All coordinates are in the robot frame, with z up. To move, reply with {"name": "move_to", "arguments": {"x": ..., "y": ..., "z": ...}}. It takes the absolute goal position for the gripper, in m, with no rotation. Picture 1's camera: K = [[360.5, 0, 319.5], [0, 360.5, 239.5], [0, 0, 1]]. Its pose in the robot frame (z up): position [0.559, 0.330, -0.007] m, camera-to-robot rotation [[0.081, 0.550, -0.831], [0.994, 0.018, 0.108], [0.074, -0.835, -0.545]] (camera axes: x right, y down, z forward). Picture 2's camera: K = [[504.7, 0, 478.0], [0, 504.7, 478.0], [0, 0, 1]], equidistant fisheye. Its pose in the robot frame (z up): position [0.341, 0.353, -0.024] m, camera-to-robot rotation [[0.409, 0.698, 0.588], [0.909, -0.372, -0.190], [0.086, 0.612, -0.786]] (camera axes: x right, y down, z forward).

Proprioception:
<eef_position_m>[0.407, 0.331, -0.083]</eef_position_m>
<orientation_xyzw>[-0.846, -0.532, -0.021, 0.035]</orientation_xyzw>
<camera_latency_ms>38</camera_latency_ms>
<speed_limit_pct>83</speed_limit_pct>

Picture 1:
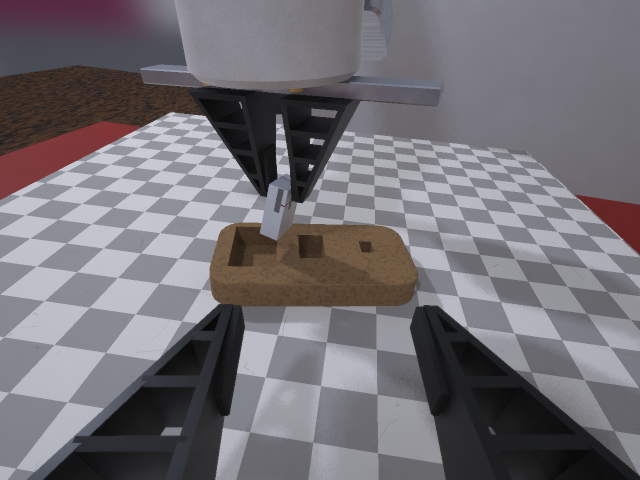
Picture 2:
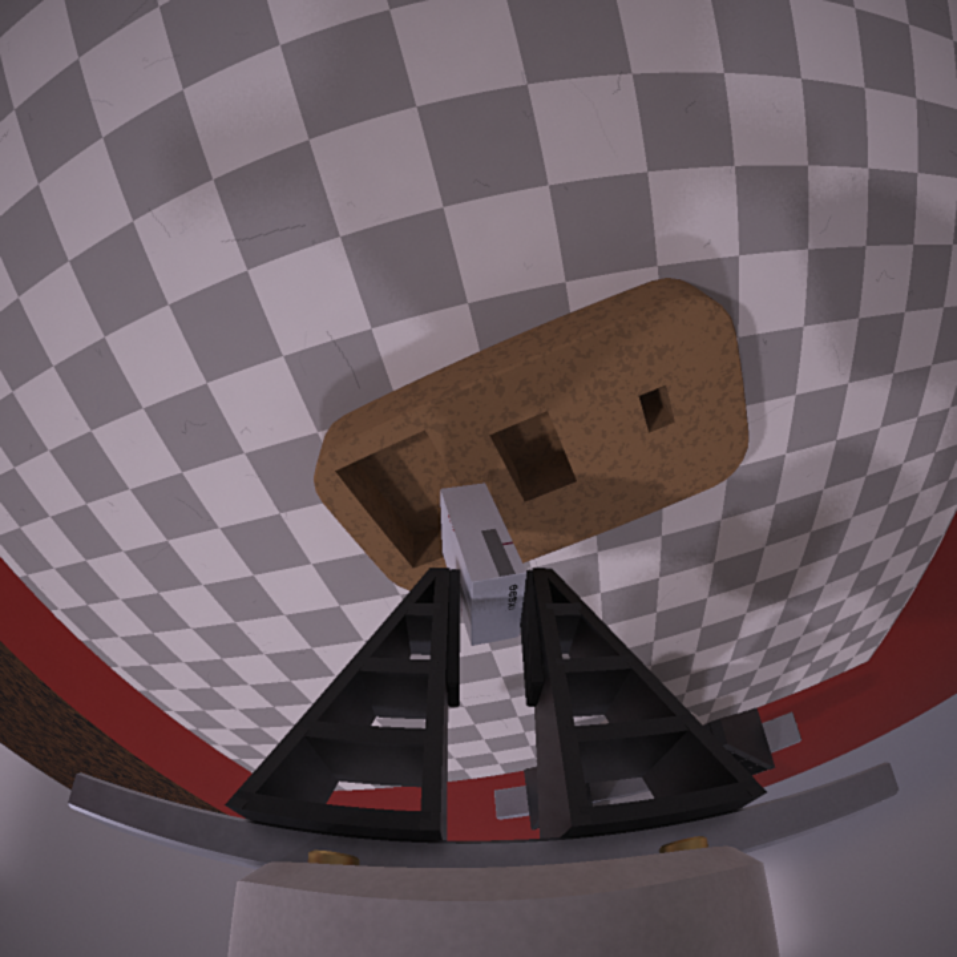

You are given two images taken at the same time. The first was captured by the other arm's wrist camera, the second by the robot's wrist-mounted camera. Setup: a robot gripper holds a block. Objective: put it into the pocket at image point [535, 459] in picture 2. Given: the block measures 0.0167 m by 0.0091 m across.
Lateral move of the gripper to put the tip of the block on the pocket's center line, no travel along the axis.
{"name": "move_to", "arguments": {"x": 0.407, "y": 0.349, "z": -0.083}}
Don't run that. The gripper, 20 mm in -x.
{"name": "move_to", "arguments": {"x": 0.387, "y": 0.331, "z": -0.083}}
